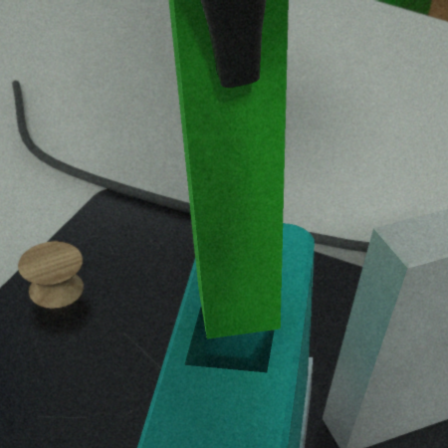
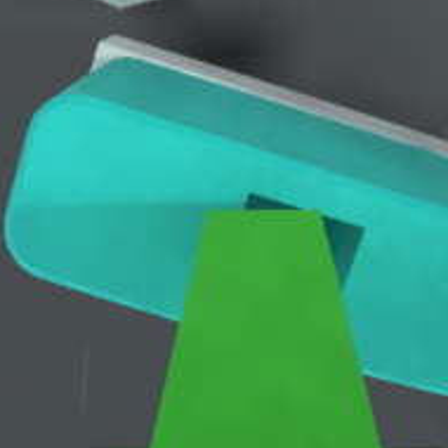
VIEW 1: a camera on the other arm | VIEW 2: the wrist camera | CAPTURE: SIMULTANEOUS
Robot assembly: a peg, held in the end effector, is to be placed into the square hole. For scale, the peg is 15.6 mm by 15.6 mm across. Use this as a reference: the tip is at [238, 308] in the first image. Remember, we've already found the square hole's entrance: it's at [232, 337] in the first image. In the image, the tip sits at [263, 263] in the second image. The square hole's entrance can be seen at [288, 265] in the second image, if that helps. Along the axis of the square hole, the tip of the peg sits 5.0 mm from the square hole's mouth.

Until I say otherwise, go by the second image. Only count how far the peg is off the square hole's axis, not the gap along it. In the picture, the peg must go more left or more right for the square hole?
More right
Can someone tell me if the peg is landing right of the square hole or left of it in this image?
It's landing left of it.
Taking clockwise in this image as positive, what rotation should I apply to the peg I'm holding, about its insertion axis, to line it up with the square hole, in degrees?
+18.1°
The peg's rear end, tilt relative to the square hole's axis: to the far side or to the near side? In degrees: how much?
near side, 1.3°
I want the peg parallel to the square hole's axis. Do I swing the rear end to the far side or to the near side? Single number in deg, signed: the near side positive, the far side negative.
-1.3
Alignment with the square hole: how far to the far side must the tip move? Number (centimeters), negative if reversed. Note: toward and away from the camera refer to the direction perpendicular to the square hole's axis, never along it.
0.25
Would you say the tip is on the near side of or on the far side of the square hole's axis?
near side
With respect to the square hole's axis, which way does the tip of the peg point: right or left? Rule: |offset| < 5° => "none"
none
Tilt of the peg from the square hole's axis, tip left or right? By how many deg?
right, 0.6°
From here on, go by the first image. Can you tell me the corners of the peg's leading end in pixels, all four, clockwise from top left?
[198, 289], [266, 280], [280, 328], [207, 338]
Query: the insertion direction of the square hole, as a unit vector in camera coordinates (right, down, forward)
[0.10, 0.65, 0.75]
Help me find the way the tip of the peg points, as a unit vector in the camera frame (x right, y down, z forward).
[0.08, 0.66, 0.75]
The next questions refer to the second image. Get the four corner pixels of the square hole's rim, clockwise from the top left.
[249, 192], [365, 227], [325, 335], [212, 302]
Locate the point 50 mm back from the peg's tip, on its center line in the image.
[264, 438]
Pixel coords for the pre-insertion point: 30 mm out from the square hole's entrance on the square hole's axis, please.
[299, 351]
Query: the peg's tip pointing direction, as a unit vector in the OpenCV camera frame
[-0.01, -0.16, 0.99]
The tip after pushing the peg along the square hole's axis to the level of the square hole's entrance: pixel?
[262, 251]
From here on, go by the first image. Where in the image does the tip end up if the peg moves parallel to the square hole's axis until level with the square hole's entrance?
[239, 324]
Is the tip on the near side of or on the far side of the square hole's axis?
far side
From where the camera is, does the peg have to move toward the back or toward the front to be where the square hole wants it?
front
